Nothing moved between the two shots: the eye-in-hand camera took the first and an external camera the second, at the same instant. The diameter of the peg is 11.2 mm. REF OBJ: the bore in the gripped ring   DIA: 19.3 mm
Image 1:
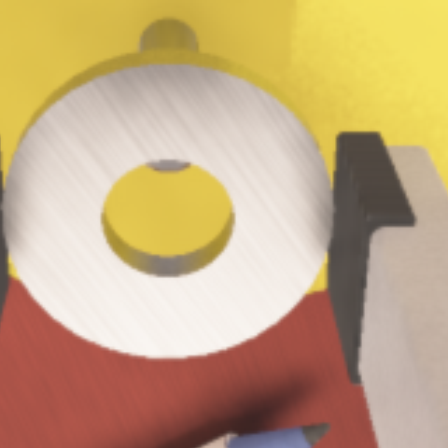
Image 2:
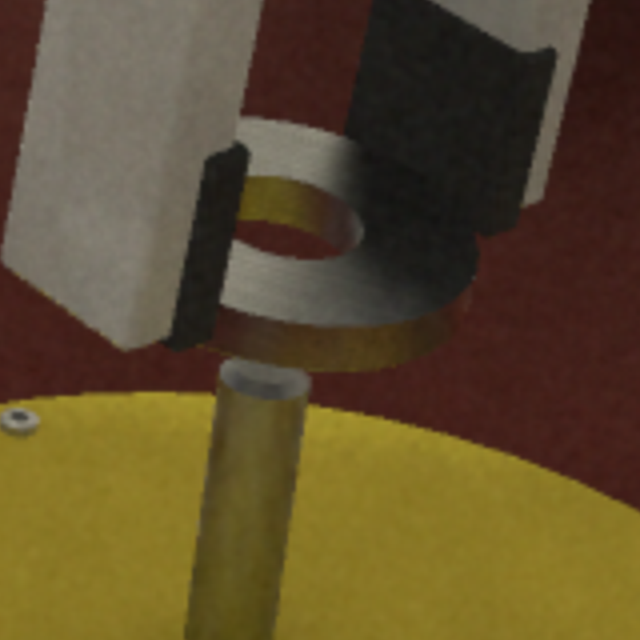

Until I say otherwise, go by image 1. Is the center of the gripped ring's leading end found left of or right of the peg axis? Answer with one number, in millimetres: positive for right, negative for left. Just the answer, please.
0.0
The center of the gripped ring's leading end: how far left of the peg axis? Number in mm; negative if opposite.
0.0
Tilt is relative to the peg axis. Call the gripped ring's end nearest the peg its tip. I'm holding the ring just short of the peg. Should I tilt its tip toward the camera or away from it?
Toward the camera.
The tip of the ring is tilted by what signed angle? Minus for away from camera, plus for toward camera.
-6°
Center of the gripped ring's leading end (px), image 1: [167, 199]
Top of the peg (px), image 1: [168, 147]
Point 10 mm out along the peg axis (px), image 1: [168, 180]
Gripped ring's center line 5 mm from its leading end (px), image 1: [168, 215]
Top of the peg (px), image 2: [266, 366]
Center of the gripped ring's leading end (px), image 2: [274, 261]
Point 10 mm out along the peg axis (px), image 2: [276, 293]
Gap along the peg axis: 13.7 mm
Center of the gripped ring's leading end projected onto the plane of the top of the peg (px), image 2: [260, 362]
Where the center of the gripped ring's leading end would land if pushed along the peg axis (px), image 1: [168, 153]
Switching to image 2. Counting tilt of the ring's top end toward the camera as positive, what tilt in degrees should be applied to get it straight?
-4°
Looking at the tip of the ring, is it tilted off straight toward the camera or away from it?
Away
